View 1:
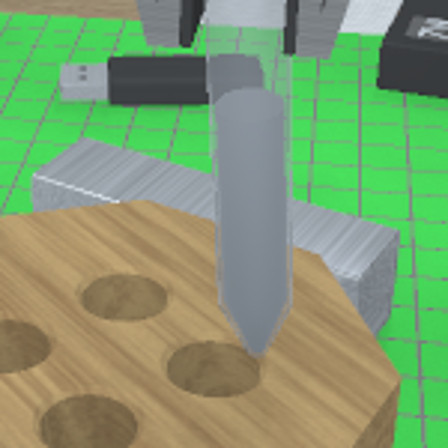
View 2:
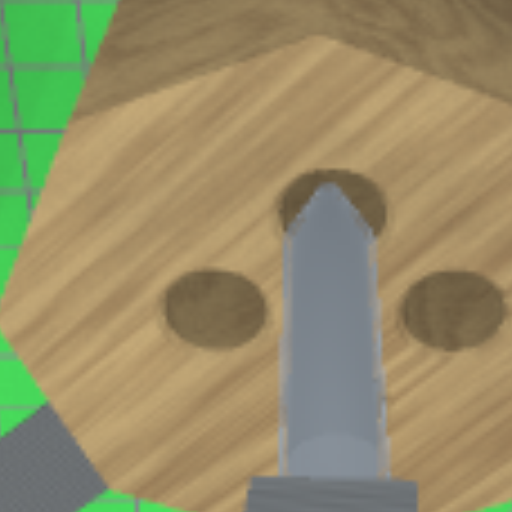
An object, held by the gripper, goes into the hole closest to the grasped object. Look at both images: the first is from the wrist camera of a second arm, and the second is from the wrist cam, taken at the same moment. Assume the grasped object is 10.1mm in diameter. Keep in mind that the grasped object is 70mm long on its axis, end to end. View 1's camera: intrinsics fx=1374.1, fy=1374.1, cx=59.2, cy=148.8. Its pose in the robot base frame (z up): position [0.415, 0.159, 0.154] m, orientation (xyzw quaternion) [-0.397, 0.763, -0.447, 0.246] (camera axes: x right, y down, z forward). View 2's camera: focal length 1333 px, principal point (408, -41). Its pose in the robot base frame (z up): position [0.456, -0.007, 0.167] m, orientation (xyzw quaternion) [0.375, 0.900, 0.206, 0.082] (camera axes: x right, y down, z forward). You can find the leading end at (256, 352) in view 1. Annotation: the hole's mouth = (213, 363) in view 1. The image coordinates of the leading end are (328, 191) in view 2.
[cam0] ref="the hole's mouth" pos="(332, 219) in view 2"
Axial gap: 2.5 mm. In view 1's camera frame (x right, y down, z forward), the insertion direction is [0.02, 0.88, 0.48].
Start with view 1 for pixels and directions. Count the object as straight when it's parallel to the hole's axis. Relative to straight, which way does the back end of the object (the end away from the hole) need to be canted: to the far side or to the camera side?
Far side
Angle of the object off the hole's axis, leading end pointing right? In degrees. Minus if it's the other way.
4
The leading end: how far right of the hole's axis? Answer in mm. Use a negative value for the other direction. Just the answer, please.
6
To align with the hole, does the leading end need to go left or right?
Left
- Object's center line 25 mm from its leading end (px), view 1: (252, 202)
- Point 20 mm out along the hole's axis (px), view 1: (218, 242)
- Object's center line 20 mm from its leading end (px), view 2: (330, 313)
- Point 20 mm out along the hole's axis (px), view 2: (324, 331)
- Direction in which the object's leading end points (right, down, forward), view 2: [-0.07, -0.49, 0.87]
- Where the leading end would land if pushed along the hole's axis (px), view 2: (329, 179)
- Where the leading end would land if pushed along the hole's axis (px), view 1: (256, 366)
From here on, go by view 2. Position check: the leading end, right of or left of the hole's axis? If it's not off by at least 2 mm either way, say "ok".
ok
